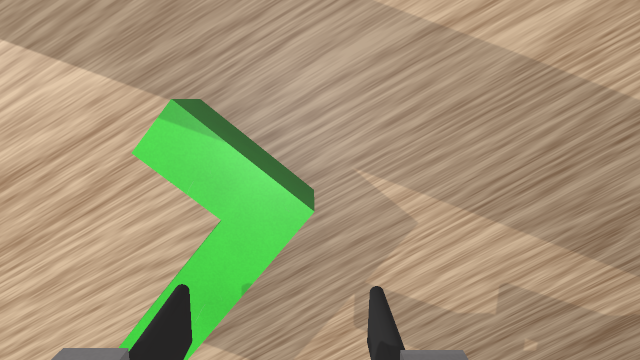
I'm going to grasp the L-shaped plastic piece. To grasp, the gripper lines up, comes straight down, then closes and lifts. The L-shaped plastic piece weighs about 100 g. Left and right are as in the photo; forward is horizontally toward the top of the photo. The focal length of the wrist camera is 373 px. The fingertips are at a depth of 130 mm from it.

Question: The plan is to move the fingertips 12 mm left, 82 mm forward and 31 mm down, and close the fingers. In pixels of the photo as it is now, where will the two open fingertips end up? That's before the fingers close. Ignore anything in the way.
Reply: (170, 73) and (331, 76)

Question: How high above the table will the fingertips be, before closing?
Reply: 16 mm

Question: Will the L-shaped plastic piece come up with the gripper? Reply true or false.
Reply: false

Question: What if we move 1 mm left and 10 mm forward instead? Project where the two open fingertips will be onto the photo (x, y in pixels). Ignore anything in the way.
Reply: (185, 288) and (364, 290)
